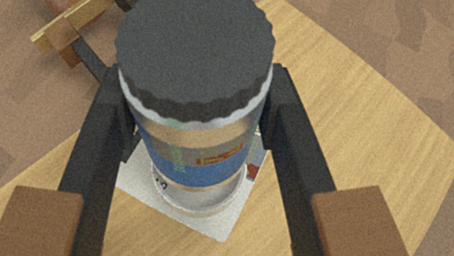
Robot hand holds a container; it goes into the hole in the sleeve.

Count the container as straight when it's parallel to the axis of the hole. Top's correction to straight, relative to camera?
4° toward the camera.
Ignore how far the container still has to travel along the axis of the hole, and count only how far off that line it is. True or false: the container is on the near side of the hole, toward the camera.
False
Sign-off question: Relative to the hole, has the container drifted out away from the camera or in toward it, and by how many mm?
Out away from the camera, 2.8 mm
